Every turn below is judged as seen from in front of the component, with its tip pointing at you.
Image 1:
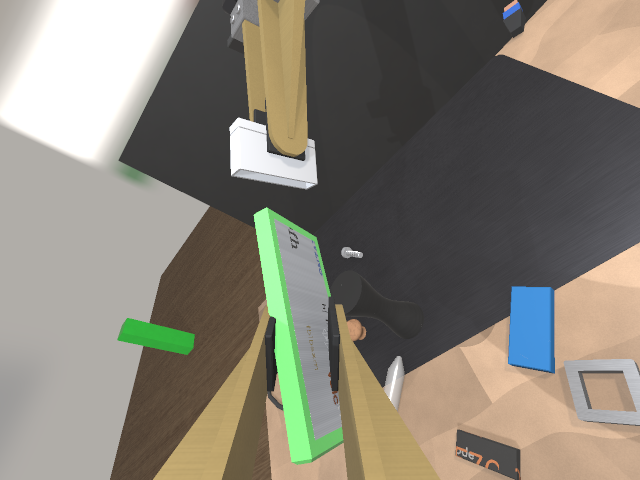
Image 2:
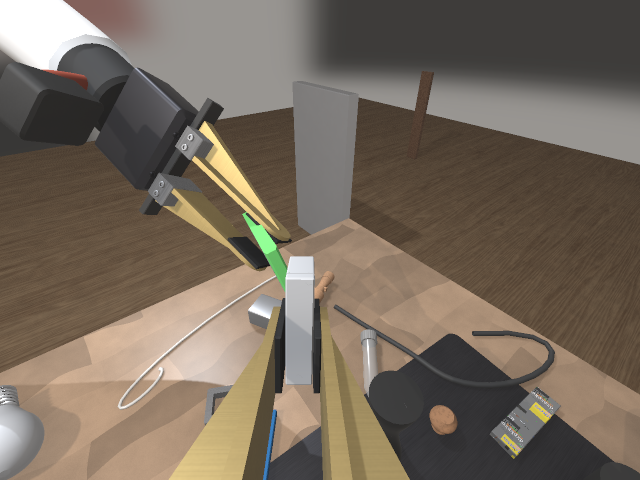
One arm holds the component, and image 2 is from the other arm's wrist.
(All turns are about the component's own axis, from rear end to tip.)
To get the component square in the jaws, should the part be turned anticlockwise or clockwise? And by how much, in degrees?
anticlockwise, 31°
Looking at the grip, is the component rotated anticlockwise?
no
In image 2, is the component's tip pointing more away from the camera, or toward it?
toward
